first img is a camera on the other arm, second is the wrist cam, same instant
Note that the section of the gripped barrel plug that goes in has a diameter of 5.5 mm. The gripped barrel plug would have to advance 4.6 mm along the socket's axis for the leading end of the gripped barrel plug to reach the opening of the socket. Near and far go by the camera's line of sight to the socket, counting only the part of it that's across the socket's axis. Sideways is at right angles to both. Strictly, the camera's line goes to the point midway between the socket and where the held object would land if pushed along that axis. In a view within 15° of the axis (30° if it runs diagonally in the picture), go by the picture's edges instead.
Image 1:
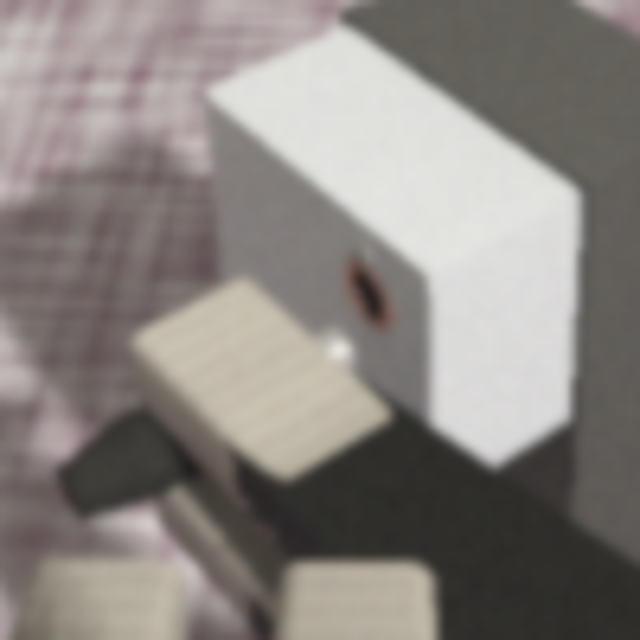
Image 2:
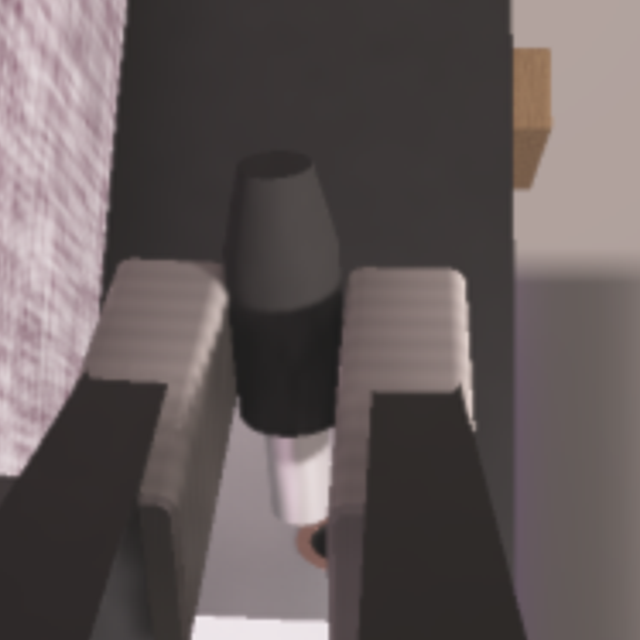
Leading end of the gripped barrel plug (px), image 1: (345, 345)
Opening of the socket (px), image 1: (368, 295)
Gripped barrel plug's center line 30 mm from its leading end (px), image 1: (98, 478)
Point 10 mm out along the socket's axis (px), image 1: (294, 336)
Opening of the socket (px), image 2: (344, 541)
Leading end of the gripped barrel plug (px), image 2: (303, 513)
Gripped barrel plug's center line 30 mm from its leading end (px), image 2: (277, 203)
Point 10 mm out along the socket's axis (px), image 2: (344, 455)
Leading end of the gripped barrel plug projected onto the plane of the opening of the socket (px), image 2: (304, 552)
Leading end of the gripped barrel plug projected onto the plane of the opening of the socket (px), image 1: (378, 326)

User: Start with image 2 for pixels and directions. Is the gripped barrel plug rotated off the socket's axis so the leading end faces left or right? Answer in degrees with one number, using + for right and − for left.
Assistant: 3.1

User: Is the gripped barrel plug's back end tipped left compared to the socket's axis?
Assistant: Yes

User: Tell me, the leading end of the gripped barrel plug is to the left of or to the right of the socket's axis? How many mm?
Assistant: Left, 4 mm

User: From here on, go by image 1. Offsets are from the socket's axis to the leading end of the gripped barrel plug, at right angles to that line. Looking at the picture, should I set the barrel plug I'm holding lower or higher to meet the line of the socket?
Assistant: higher

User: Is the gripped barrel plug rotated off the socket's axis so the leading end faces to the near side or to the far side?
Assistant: Near side

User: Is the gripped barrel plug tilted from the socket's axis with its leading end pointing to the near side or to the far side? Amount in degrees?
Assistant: Near side, 5.4°
